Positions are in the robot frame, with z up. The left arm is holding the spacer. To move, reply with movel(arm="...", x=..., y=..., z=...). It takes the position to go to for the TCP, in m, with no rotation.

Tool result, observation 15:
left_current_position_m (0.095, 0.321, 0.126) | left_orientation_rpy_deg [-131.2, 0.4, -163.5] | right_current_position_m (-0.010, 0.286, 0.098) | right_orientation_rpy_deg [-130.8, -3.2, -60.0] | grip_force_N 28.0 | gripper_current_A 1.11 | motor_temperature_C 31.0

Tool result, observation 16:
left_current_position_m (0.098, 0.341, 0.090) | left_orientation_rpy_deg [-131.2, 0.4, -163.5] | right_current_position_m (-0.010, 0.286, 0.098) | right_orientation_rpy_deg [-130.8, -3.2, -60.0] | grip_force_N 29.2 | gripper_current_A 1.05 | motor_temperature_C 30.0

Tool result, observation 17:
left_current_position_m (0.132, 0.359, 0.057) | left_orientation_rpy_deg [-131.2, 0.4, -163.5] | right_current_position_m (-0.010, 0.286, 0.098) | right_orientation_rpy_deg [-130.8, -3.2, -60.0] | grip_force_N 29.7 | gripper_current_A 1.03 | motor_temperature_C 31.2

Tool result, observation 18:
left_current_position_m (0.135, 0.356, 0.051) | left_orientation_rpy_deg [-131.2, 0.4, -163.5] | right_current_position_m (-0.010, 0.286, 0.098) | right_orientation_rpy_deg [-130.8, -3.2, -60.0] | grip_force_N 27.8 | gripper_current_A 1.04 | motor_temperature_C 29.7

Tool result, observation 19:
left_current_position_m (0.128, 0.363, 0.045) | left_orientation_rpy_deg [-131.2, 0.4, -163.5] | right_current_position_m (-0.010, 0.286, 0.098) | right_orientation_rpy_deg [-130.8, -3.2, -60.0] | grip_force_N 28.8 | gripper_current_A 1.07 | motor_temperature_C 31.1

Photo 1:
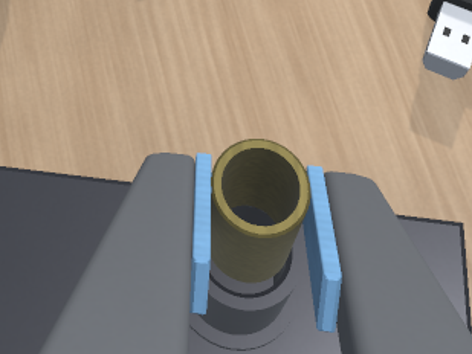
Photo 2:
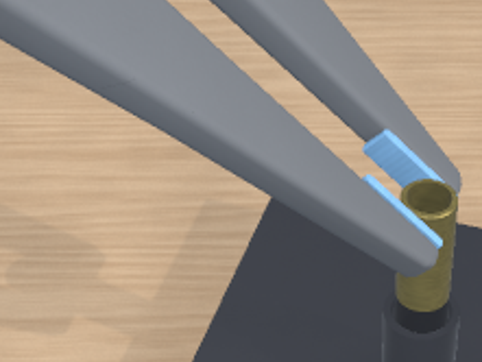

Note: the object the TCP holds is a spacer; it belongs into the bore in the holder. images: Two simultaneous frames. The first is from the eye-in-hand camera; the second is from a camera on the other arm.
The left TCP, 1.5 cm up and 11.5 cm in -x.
movel(arm="left", x=0.013, y=0.363, z=0.060)
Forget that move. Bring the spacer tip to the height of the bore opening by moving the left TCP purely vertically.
movel(arm="left", x=0.128, y=0.363, z=0.039)
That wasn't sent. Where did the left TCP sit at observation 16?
(0.098, 0.341, 0.090)
